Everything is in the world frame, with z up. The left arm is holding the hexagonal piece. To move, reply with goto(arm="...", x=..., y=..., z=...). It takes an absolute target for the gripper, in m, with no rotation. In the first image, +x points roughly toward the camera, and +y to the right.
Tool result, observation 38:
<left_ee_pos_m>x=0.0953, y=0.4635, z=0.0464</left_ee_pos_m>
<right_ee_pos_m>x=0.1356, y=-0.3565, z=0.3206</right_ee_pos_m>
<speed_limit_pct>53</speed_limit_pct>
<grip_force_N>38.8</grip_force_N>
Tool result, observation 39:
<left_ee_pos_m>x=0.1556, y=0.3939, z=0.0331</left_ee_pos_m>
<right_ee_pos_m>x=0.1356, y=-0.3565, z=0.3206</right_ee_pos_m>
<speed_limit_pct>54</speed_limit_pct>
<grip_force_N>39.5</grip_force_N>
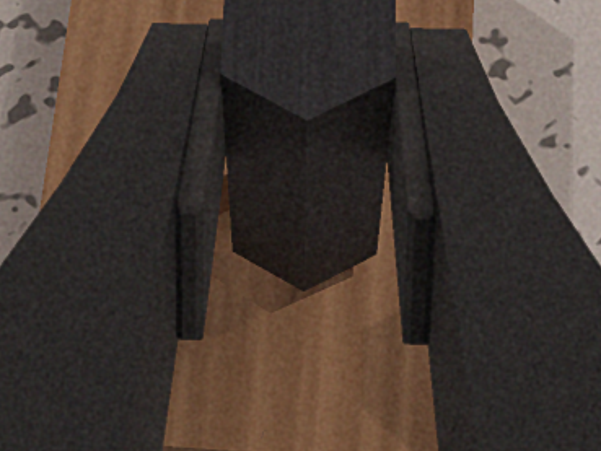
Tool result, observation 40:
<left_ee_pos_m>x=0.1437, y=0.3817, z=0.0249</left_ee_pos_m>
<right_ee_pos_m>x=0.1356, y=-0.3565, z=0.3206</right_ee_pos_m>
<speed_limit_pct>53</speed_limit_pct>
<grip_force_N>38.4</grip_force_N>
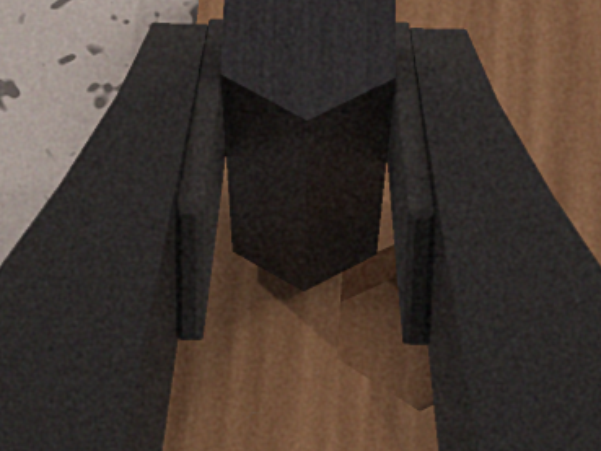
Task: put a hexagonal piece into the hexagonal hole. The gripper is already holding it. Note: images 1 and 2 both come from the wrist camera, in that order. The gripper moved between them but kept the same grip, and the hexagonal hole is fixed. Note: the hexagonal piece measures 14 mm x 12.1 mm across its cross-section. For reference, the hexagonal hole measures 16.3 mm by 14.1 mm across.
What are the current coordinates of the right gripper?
x=0.1356, y=-0.3565, z=0.3206
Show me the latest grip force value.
38.4 N
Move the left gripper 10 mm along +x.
goto(arm="left", x=0.1537, y=0.3817, z=0.0249)
